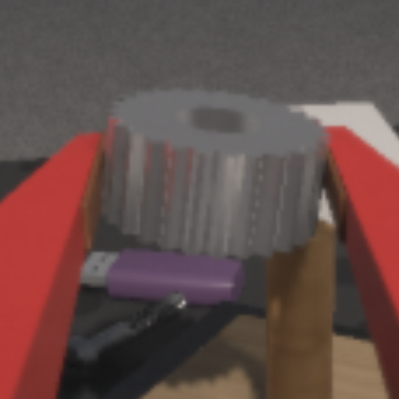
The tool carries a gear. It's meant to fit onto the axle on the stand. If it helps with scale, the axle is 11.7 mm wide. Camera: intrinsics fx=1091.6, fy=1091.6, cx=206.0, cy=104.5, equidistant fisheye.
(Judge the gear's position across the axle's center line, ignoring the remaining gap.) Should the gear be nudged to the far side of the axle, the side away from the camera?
Yes
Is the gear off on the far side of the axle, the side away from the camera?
No
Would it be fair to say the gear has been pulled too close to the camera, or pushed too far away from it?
pulled
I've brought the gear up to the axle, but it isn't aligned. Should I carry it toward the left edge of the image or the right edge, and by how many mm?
The right edge, 15 mm
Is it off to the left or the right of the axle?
left
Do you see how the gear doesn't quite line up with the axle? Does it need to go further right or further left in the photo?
It needs to go further right.
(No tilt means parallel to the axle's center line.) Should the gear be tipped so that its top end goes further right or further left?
left
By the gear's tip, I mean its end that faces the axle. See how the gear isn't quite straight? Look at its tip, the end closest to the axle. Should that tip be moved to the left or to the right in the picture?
Right
